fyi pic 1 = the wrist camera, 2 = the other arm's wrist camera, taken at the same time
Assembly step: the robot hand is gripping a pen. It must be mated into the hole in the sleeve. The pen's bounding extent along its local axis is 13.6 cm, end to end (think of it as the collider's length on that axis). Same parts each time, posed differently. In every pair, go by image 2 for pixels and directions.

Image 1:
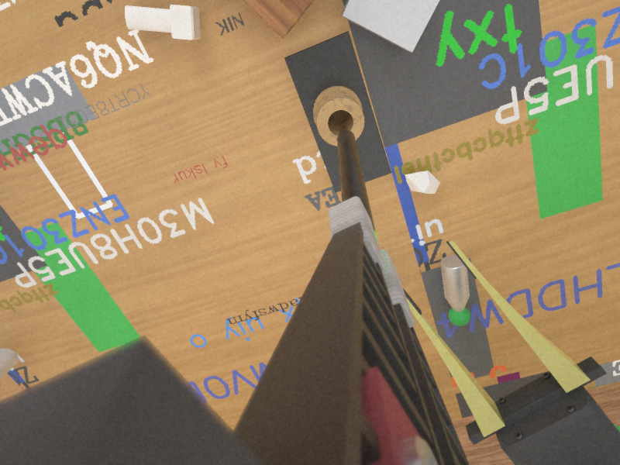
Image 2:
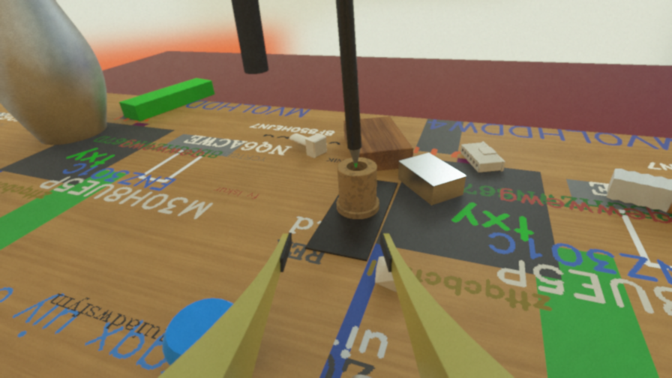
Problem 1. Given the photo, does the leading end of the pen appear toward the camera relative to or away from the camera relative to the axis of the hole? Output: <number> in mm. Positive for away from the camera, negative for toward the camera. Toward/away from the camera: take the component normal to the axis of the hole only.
-5.0
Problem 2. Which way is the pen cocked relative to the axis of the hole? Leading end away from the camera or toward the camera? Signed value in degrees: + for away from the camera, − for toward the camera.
0
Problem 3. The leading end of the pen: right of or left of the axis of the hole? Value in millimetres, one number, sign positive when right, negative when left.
-0.7
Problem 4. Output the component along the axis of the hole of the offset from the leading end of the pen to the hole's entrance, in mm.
1.7 mm

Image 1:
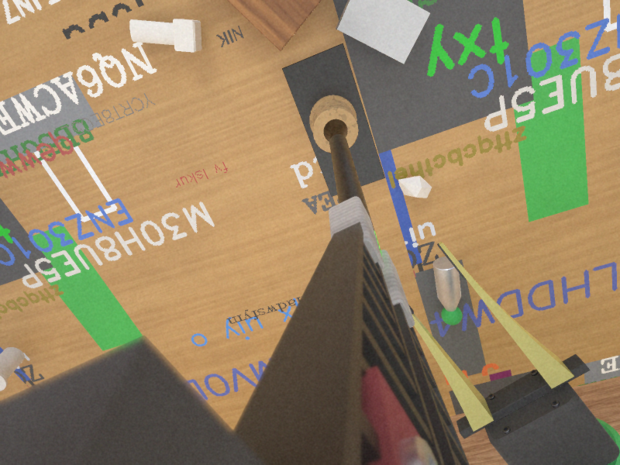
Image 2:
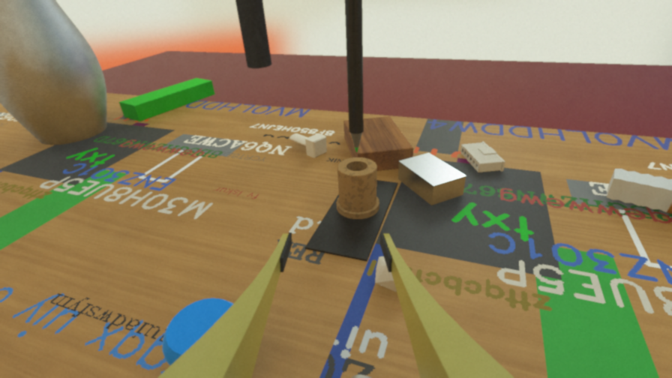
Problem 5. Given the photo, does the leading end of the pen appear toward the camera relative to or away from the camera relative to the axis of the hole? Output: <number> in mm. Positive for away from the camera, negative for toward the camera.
0.0
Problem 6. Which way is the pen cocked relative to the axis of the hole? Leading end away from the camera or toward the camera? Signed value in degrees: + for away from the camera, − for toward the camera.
0
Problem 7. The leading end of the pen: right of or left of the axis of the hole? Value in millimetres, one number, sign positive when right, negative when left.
0.0
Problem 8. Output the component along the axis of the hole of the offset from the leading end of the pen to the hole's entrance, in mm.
10.8 mm

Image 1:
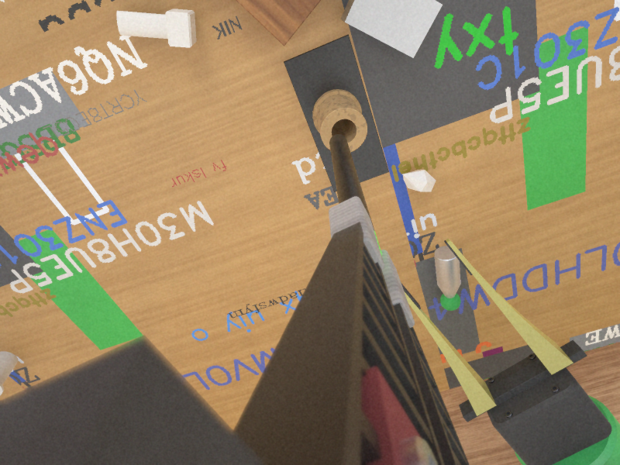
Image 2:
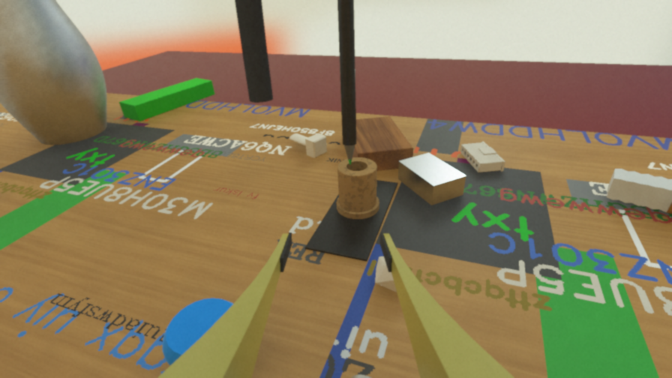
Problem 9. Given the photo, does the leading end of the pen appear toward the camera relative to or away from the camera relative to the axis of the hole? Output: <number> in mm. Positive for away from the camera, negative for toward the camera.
1.0
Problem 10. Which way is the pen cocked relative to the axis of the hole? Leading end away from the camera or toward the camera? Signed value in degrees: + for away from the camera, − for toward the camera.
-7
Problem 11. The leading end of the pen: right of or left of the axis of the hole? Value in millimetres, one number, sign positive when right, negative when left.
-4.7
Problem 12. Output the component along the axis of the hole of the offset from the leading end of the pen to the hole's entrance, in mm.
1.0 mm

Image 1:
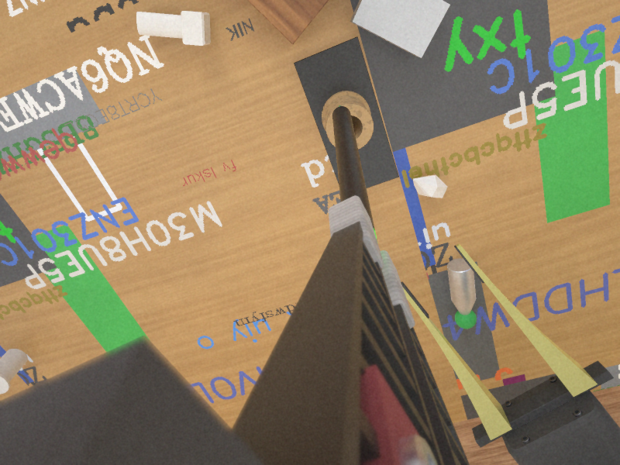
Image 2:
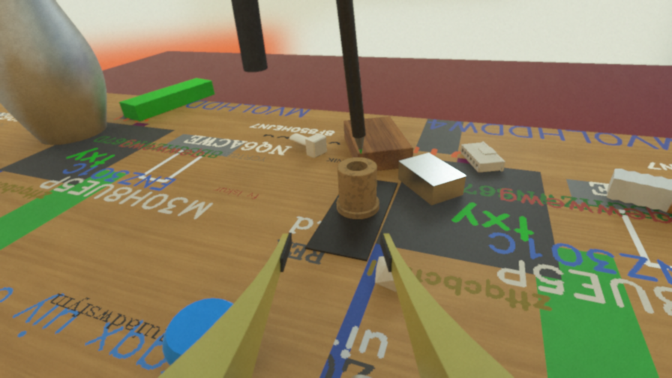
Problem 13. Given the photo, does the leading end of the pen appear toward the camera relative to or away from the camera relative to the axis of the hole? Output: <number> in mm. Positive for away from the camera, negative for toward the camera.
13.9
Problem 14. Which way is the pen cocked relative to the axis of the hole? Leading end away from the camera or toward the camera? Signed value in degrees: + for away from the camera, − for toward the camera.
6
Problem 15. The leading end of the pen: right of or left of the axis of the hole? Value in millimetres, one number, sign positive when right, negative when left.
2.9
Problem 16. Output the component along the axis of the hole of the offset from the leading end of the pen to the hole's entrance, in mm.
2.8 mm

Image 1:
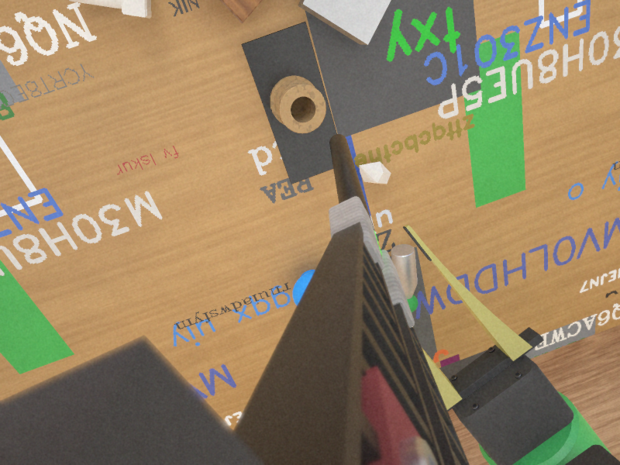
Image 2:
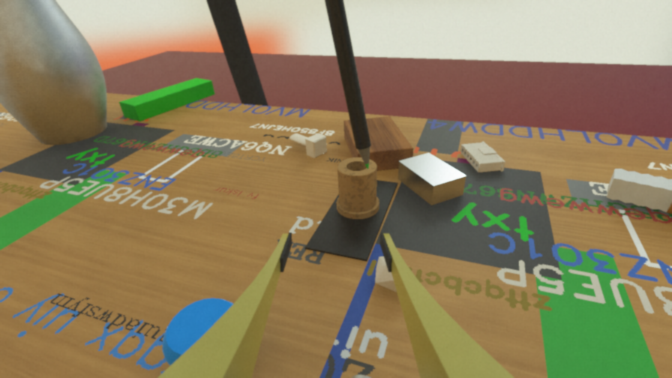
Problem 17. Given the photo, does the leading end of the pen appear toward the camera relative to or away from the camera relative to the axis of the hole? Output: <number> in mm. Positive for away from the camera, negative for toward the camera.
-21.1
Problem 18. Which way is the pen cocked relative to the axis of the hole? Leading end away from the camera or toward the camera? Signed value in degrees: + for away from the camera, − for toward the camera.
-5
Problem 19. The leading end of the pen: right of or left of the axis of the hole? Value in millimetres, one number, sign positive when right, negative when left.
7.1
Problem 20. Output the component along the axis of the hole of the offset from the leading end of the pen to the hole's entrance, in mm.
9.3 mm

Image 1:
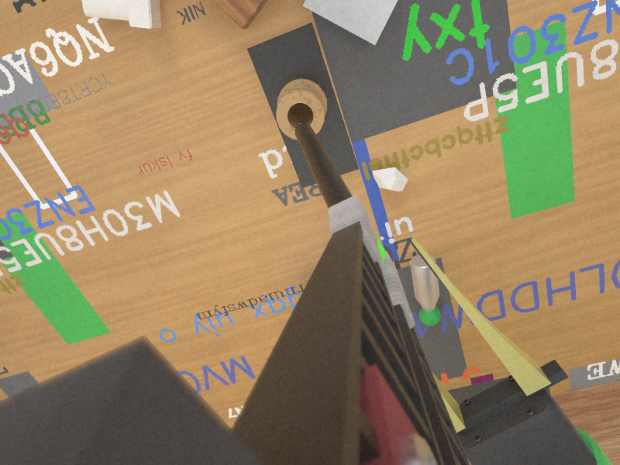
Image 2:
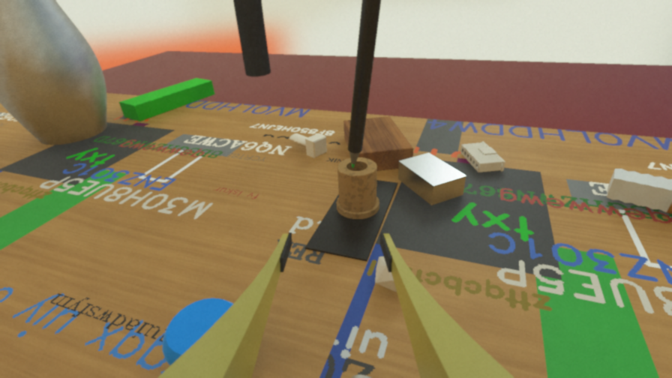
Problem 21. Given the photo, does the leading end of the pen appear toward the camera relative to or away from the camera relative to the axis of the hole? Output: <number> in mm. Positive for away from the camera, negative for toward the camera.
-3.0
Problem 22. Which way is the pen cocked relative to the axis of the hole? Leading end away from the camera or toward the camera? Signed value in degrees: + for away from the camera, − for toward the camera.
8
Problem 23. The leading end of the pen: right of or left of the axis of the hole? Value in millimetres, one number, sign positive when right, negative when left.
-2.9
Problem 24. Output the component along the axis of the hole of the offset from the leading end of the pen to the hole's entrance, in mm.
0.6 mm
